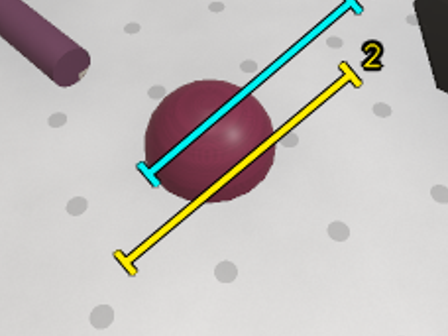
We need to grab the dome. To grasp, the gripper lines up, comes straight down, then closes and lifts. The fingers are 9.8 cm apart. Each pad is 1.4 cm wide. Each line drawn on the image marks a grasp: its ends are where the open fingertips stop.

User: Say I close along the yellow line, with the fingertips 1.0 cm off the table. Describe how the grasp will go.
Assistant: It slips out of the fingers as they lift.
